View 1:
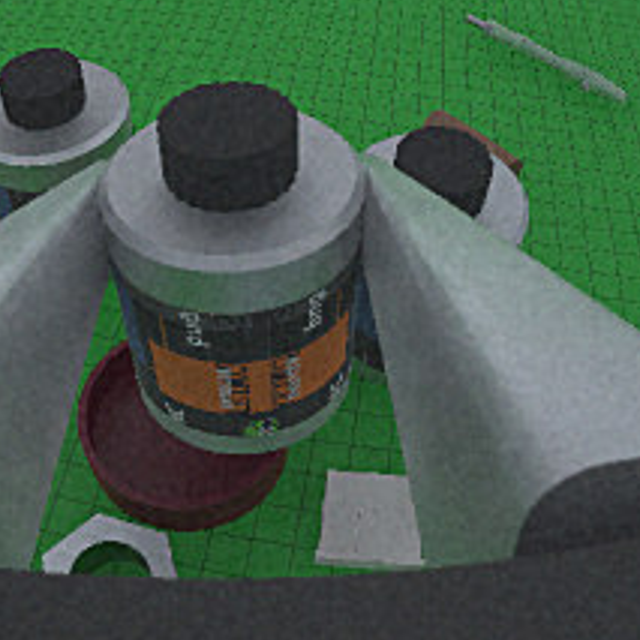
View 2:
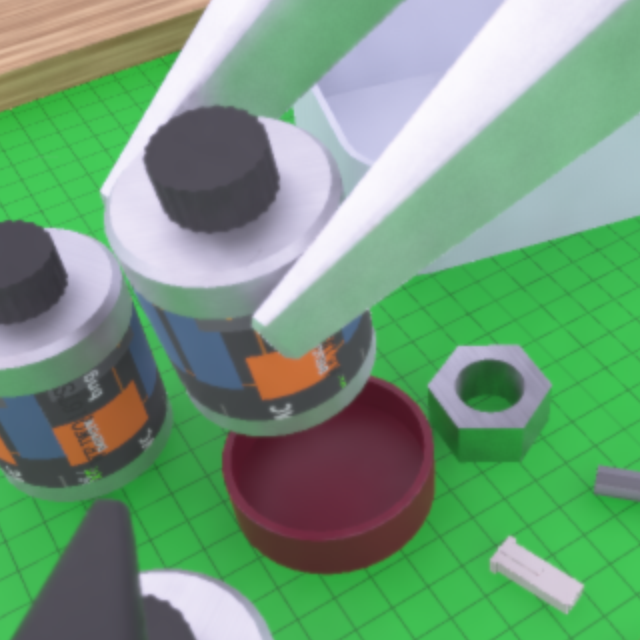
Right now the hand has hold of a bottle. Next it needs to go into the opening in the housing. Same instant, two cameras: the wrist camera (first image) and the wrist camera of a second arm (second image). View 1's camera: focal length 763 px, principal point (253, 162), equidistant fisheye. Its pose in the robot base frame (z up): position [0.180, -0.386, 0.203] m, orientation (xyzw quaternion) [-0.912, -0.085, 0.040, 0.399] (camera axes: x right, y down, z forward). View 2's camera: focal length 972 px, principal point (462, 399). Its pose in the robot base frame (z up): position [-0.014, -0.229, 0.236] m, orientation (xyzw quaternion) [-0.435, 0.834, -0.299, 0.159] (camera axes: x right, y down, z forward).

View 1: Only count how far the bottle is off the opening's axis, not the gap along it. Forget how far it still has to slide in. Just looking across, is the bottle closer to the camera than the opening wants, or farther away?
closer
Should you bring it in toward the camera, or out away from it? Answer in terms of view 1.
Out away from it
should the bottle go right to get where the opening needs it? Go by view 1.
no
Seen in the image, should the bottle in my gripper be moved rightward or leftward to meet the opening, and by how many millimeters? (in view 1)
Leftward, 17 mm
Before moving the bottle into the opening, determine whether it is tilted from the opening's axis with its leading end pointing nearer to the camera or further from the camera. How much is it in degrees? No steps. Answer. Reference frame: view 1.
6° nearer
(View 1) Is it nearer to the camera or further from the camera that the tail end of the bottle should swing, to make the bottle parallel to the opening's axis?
nearer
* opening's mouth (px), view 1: (182, 409)
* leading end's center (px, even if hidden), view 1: (244, 369)
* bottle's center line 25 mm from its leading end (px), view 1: (239, 300)
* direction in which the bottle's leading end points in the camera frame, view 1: [0.04, 0.80, 0.60]
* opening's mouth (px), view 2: (328, 448)
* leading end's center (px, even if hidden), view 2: (281, 357)
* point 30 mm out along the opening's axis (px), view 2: (315, 378)
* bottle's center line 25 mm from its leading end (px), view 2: (259, 298)
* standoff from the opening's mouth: 24 mm
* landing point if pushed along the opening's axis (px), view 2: (293, 412)
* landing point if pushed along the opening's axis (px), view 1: (245, 414)
